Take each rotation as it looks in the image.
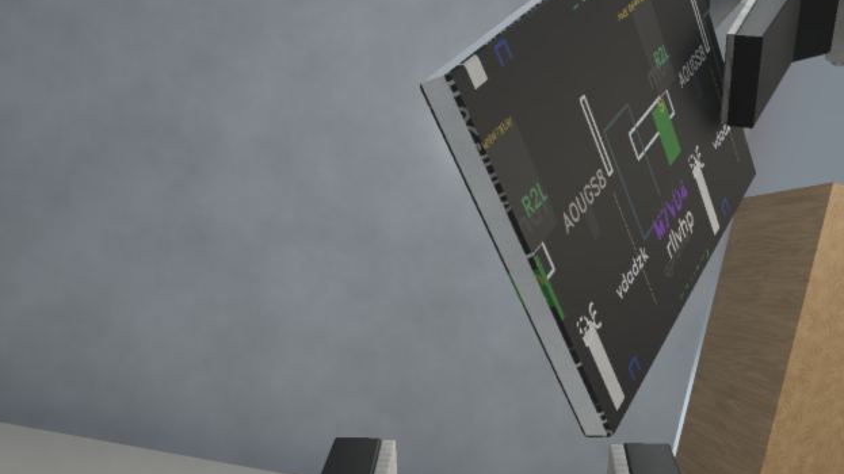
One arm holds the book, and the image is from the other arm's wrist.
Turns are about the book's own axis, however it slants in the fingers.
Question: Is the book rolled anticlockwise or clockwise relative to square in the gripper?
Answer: anticlockwise
